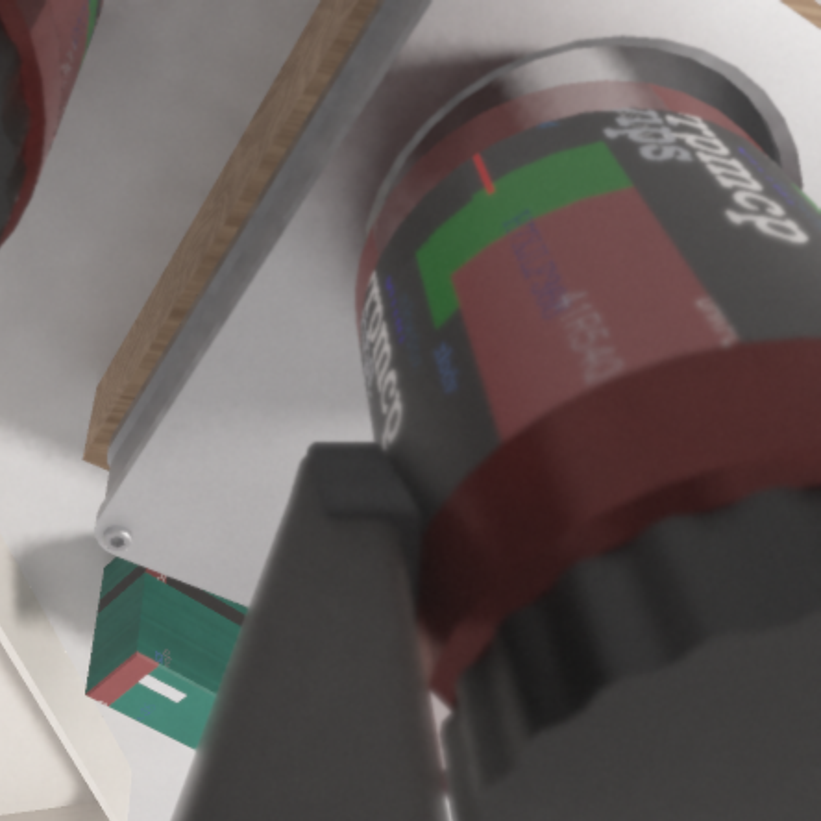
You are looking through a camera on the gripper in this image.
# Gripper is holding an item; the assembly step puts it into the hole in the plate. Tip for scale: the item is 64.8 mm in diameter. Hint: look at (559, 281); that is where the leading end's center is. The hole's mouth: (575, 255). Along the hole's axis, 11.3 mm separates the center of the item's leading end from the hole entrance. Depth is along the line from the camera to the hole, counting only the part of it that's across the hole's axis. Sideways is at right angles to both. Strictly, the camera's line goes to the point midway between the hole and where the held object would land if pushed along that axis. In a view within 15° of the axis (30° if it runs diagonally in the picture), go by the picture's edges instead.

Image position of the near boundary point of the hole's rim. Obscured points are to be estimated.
(493, 85)
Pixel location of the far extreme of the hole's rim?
(642, 393)
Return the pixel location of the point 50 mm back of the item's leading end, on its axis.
(658, 490)
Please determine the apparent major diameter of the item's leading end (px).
412 px
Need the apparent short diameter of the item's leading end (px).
322 px
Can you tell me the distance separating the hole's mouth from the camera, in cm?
18.4 cm
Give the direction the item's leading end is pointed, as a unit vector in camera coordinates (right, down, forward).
[0.01, -0.63, 0.78]
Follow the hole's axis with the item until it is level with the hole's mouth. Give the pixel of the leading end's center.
(543, 247)
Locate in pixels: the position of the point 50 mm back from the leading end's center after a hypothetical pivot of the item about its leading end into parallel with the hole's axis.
(658, 490)
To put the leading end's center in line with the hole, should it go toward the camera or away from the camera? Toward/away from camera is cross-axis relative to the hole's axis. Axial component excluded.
Away
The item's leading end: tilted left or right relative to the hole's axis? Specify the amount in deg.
0°
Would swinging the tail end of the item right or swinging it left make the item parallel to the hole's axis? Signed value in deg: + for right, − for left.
0
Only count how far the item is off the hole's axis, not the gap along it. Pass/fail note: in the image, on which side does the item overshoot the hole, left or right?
Left
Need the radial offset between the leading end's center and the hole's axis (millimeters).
5.8 mm
